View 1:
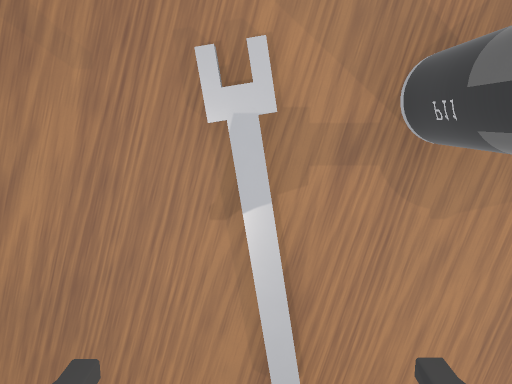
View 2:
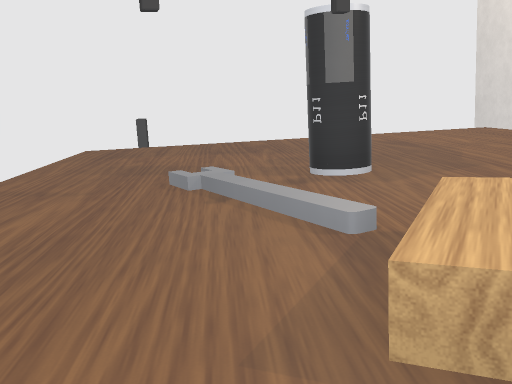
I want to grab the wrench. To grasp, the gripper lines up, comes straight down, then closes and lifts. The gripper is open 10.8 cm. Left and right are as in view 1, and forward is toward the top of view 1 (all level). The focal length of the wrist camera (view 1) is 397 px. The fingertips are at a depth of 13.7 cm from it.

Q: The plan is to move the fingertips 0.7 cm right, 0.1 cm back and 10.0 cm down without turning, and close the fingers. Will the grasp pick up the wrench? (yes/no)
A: no
